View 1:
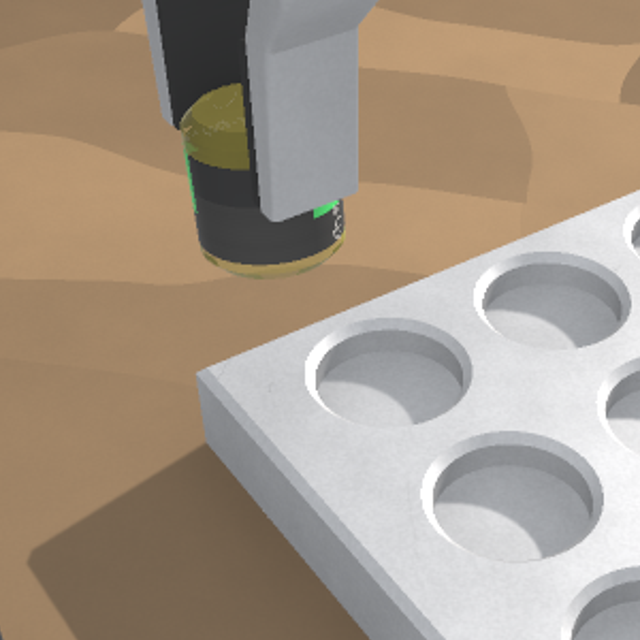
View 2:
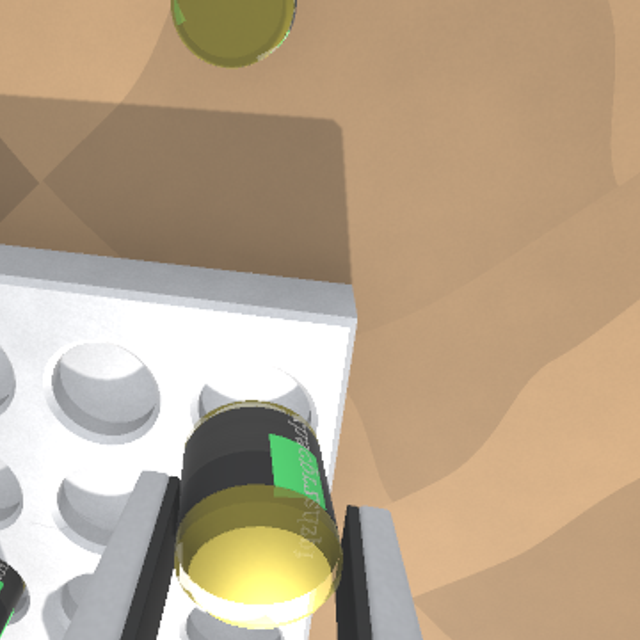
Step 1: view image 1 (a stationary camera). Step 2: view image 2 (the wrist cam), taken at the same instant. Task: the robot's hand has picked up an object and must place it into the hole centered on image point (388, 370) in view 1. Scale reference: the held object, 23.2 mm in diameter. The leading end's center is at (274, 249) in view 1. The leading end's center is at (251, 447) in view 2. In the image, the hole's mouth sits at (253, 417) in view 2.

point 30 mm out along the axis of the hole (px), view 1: (385, 236)
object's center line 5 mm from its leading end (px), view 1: (270, 221)
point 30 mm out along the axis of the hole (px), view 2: (239, 515)
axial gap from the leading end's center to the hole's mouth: 34.8 mm
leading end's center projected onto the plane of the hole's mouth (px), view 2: (265, 343)
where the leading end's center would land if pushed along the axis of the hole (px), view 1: (289, 408)

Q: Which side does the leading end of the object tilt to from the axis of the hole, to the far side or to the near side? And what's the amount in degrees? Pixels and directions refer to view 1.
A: near side, 8°

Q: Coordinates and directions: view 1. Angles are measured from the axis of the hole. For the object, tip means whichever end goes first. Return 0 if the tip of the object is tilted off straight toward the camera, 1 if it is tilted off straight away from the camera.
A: 0

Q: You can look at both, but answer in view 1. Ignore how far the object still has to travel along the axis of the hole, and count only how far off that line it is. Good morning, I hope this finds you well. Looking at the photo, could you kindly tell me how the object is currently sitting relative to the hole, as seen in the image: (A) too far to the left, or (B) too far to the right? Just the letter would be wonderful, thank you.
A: A

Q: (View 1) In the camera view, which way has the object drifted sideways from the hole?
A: To the left

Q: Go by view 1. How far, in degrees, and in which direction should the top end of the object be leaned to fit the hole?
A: 2° to the right

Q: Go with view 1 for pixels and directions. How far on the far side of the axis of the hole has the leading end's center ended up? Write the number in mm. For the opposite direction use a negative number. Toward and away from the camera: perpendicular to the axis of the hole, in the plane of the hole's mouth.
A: -9.0

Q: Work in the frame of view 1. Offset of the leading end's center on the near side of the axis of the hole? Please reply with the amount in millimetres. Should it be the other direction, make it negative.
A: 9.0

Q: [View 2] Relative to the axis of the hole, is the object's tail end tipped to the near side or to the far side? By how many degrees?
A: far side, 2°

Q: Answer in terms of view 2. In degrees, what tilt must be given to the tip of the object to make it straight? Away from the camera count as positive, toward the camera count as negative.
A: +2°
